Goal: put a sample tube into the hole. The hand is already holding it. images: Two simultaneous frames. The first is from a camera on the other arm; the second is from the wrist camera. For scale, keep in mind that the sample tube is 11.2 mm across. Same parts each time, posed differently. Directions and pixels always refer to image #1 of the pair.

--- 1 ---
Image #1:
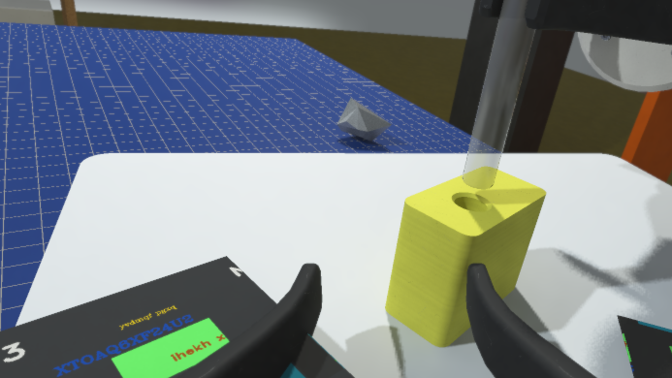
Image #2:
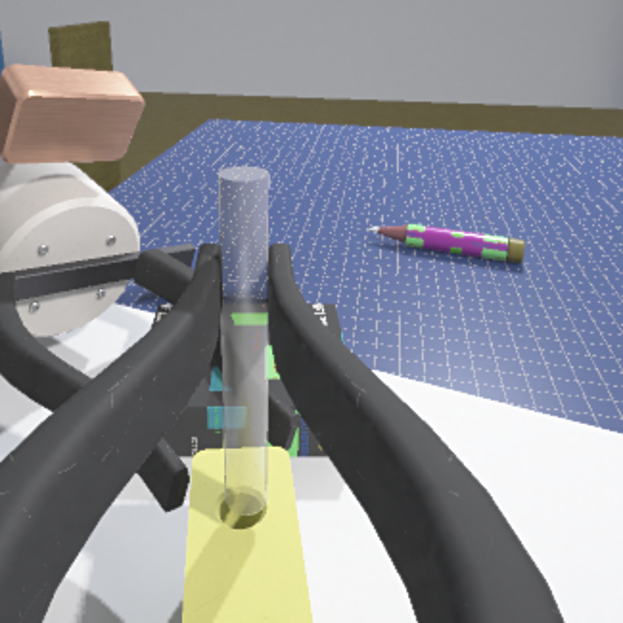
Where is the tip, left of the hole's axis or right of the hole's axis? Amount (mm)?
0.2 mm right

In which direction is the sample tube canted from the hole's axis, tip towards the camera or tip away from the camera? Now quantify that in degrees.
0 degrees

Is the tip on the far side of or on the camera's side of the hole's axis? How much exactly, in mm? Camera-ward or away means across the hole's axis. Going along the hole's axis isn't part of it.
3.7 mm to the far side

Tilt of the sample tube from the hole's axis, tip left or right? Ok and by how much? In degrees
0 degrees

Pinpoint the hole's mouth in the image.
(471, 201)

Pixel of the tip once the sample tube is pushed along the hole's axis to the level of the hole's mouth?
(473, 197)

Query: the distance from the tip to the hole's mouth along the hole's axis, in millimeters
5.9

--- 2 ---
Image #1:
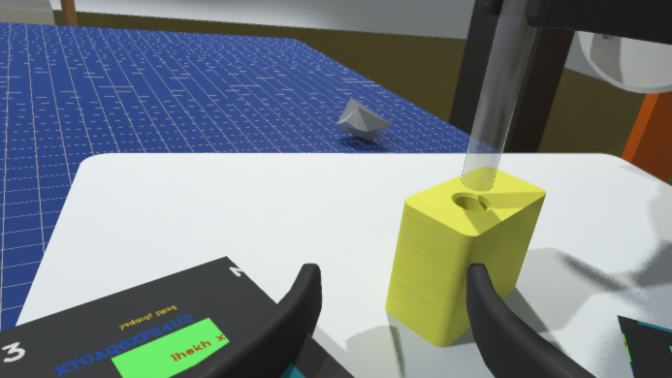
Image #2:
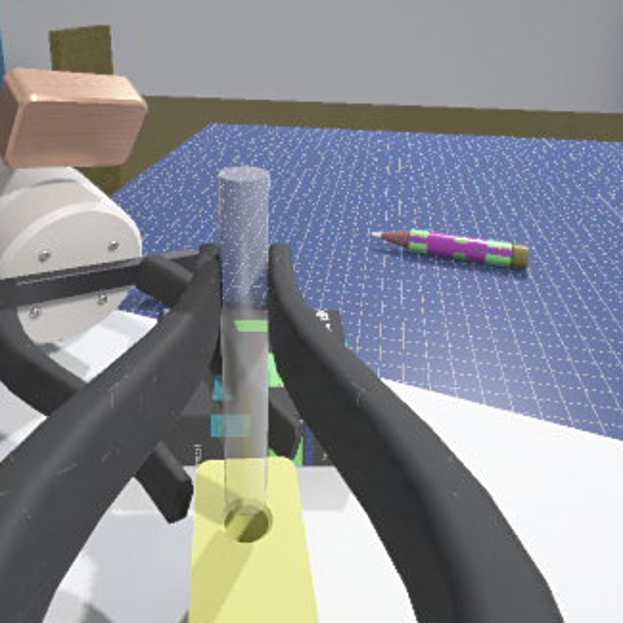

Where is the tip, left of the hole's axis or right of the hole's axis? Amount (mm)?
0.0 mm

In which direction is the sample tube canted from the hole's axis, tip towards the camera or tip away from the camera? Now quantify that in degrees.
0 degrees

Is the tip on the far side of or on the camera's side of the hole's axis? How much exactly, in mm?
0.0 mm

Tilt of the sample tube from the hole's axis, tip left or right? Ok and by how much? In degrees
0 degrees

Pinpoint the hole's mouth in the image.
(471, 201)

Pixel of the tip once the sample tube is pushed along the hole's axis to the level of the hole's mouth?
(471, 201)

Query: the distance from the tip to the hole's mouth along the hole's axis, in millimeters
6.6

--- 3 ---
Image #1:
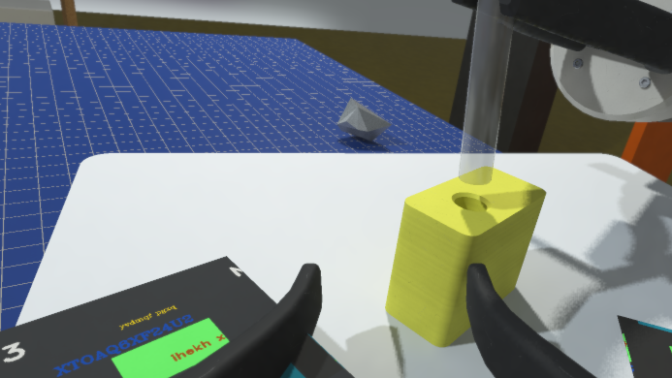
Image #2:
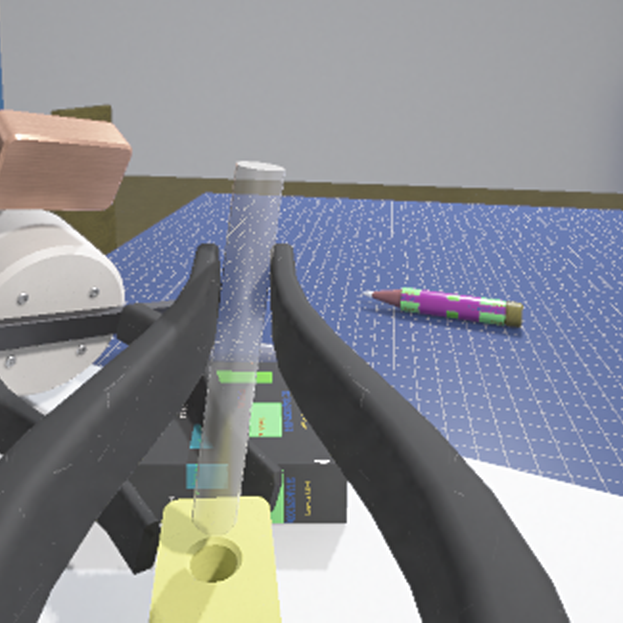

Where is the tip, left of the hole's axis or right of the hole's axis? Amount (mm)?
0.9 mm left

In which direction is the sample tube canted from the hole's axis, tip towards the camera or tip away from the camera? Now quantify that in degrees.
3 degrees towards

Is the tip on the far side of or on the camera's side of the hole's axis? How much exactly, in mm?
1.6 mm to the camera's side

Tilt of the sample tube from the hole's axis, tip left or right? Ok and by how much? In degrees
7 degrees right

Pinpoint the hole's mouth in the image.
(471, 201)

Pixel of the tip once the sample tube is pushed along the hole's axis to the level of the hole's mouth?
(468, 203)

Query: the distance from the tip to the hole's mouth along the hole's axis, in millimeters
8.9

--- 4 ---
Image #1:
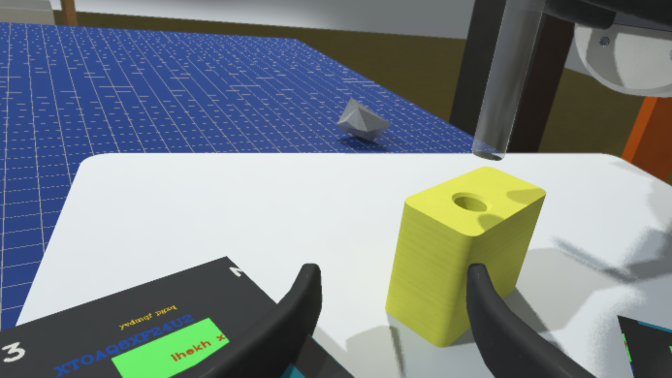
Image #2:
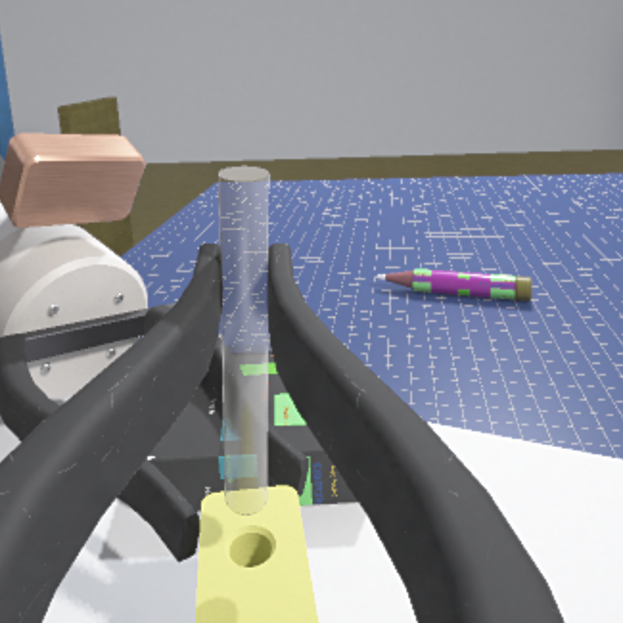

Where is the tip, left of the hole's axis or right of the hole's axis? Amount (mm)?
1.2 mm right

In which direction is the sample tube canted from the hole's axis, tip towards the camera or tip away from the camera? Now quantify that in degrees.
7 degrees towards

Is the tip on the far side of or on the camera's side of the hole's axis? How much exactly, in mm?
2.7 mm to the far side

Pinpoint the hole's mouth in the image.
(471, 201)

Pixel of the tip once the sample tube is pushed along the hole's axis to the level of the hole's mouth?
(475, 199)

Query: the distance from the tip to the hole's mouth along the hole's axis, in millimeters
16.6

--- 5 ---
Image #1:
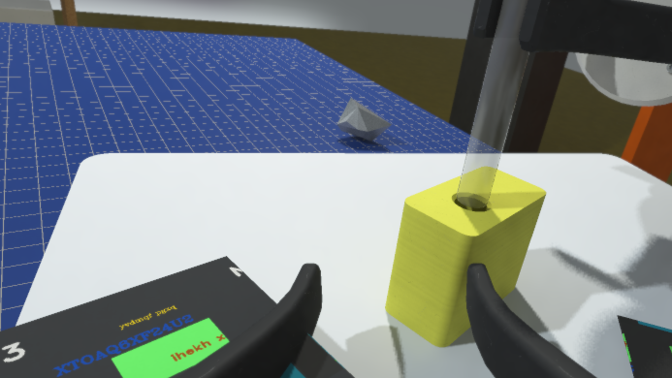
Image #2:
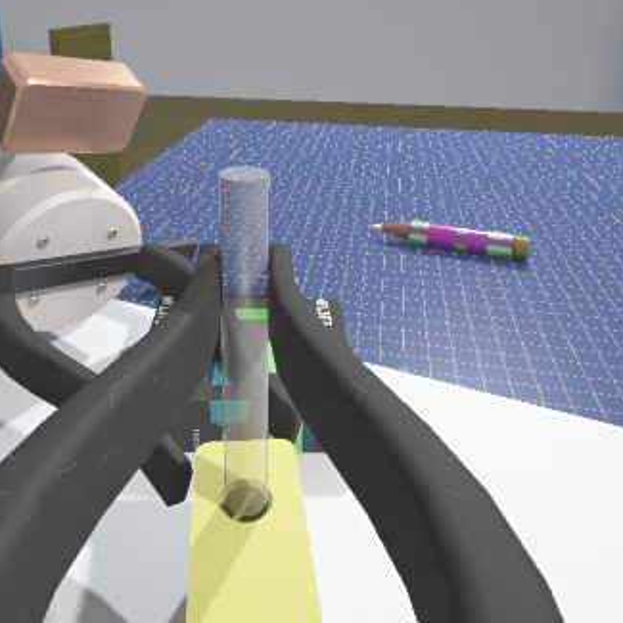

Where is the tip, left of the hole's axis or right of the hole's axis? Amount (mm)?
0.1 mm left

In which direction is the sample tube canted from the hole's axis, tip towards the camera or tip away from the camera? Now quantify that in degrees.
0 degrees

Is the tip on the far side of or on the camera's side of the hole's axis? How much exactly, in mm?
0.1 mm to the far side

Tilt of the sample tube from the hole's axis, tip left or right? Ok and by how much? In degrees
0 degrees

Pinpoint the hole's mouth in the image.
(471, 201)

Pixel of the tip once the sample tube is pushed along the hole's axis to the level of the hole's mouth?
(471, 201)

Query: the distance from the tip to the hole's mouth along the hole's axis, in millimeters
0.1
